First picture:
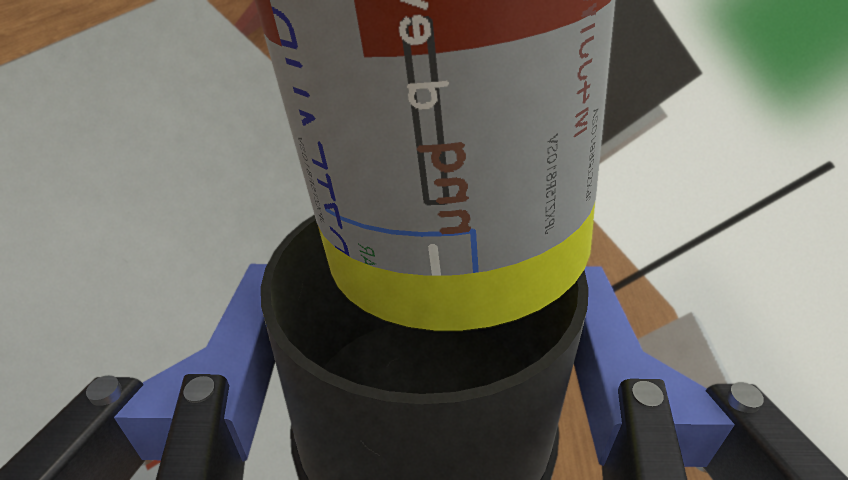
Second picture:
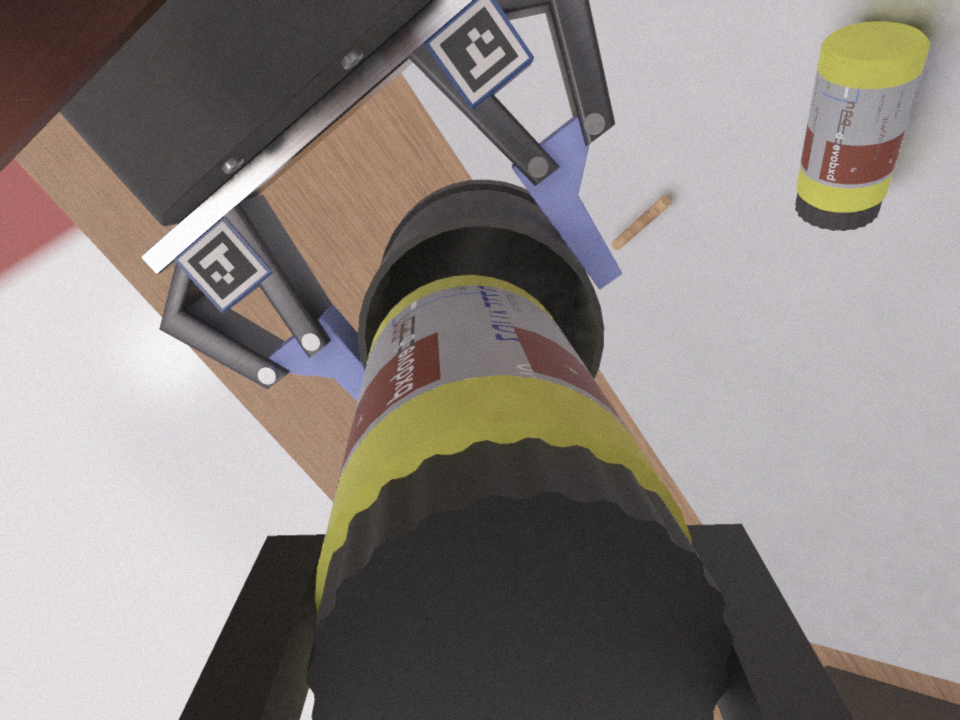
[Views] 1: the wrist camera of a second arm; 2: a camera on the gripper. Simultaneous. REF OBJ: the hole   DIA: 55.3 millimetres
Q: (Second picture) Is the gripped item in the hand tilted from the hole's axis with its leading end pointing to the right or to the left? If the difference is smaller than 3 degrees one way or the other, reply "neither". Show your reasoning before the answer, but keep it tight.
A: Leading end at [468, 371]
50 mm back along its center line: [486, 469]
If it were straight, that would be at [460, 486]
The difference has a component of 24.9 px to the right
At about 5.89 px/mm, that's 24.9 / 5.89 = 4.2 mm
Its rear end leans asin(4.2 / 50) = 5° that way, so its leading end points to the left
Answer: left

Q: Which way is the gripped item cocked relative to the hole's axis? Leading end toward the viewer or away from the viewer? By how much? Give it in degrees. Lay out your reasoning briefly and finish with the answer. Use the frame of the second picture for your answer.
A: If it were straight, the gripped item would be seen about 23° from end-on
It's seen about 20° from end-on
Its rear end leans 23 - 20 = 3° toward the viewer, so its leading end points away from the viewer
Answer: 3 degrees away

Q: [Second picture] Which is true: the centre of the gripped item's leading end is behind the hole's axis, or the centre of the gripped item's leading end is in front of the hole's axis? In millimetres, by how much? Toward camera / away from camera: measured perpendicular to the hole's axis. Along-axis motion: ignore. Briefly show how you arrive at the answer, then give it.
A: The second picture: leading end at [468, 371], hole at [480, 341]
The first picture: leading end at [457, 244], hole at [424, 269]
Let g be the gap along the axis, d the offset away from the second picture's camera, and s the offset to the right in the second picture
s ≈ -2.7 mm
In the second picture it looks 7.0 mm out along the axis: 0.35 g + 0.94 d + 0.02 s = 7.0
In the first picture it looks 4.6 mm out along the axis: 0.76 g + 0.49 d + 0.42 s = 4.6
Solving: g = 3.6 mm, d = 6.2 mm
Answer: 6.2 mm behind
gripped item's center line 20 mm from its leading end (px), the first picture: [448, 146]
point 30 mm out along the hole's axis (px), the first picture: [424, 116]
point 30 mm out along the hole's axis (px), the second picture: [479, 395]
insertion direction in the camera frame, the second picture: [0.01, -0.38, 0.93]
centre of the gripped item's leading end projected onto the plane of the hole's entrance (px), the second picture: [468, 365]
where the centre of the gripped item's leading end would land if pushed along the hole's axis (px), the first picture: [456, 258]
